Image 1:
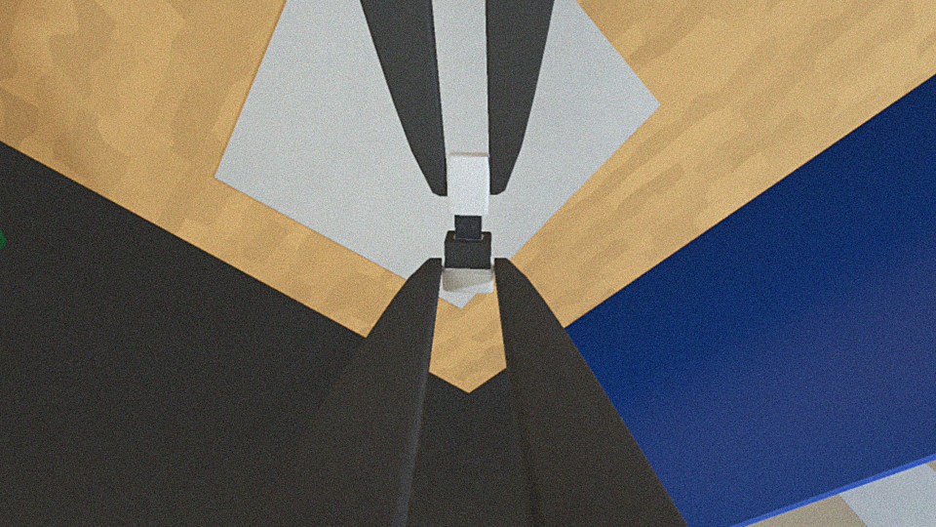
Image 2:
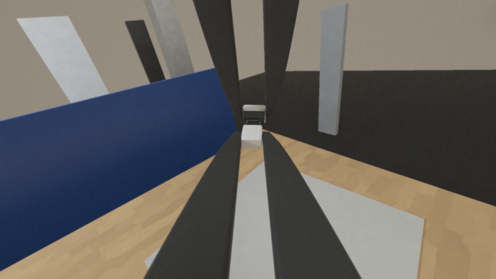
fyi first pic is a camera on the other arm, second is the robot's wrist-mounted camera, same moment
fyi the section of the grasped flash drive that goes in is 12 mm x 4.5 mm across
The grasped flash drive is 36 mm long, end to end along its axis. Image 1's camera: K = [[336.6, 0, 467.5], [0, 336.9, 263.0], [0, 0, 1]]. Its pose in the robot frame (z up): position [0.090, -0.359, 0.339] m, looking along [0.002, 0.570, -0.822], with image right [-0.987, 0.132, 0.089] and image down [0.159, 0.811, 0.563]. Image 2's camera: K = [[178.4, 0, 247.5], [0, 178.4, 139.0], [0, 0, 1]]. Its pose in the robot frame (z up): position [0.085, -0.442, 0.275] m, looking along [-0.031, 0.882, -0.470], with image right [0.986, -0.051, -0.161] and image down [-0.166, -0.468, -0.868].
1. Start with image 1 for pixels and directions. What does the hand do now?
It's lined up and straight, so slide it straight in.
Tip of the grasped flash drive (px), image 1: (468, 236)
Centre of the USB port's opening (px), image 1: (468, 236)
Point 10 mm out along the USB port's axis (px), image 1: (468, 216)
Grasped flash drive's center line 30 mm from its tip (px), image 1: (468, 169)
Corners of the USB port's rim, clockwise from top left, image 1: (455, 234), (482, 234), (481, 239), (454, 238)
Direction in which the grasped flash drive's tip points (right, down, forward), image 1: [0.00, 0.87, 0.50]
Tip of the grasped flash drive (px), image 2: (253, 123)
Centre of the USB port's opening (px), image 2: (253, 122)
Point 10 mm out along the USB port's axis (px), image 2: (252, 128)
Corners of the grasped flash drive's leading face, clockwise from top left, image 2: (247, 120), (259, 121), (259, 125), (247, 124)
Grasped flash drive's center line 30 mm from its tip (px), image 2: (251, 140)
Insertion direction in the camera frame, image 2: [0.07, -0.55, 0.83]
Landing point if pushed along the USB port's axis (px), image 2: (253, 122)
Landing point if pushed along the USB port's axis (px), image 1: (468, 236)
